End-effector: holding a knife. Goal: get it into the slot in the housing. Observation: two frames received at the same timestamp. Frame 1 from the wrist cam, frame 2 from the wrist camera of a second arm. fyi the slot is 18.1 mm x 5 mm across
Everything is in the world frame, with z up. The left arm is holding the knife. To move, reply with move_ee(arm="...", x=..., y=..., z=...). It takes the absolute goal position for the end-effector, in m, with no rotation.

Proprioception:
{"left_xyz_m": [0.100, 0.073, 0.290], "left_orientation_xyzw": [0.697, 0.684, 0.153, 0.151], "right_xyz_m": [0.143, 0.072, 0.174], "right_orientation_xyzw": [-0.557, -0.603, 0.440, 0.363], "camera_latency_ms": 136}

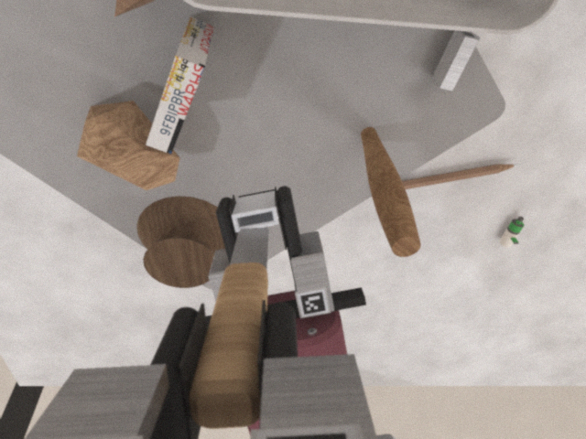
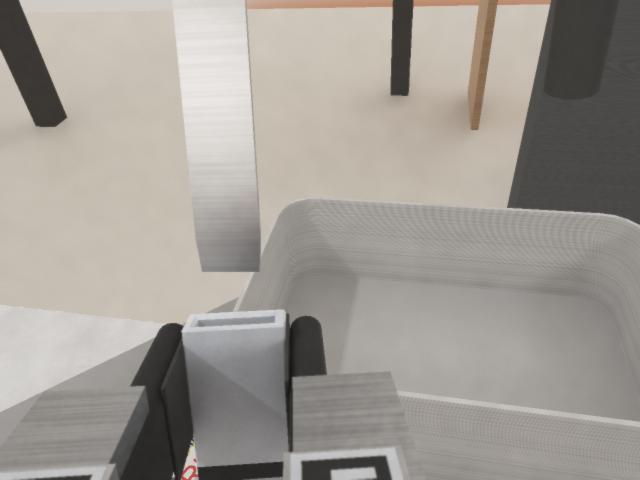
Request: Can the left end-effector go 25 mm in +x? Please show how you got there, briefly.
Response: Now at [0.100, 0.073, 0.290]
Move by [0.025, 0.000, 0.000]
x: 0.100 + 0.025 = 0.125
y: 0.073 + 0.000 = 0.073
z: 0.290 + 0.000 = 0.290
Final answer: move_ee(arm="left", x=0.125, y=0.073, z=0.290)
